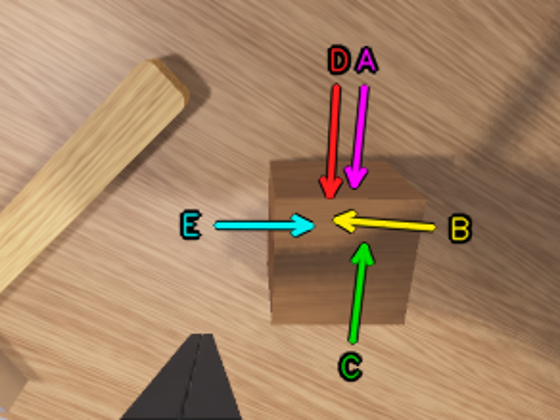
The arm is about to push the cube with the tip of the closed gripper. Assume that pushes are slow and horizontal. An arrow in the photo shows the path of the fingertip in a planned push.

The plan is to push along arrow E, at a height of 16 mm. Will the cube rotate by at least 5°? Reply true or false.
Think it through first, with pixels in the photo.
The push goes from (217, 225) to (309, 225).
In the photo, it goes mostly right.
The center of mass is at (332, 237). Projected to the push's height, it's at (327, 226).
The push's line passes through the center of mass.
Pushing right, through the center of mass, slides it with almost no turn.
Answer: false
